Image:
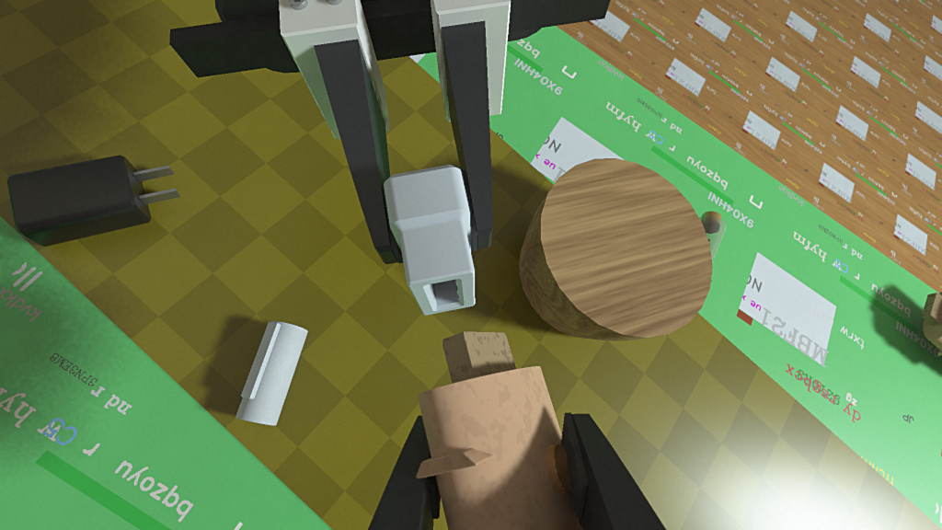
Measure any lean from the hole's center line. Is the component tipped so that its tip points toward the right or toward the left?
Its tip points toward the left.

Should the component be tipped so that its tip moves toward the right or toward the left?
Its tip should move toward the right.

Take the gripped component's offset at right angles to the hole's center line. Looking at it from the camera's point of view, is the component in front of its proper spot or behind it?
behind

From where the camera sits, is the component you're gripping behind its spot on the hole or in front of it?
Behind

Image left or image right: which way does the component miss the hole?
Image right

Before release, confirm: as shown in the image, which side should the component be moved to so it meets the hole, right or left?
Left

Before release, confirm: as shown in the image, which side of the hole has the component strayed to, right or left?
Right
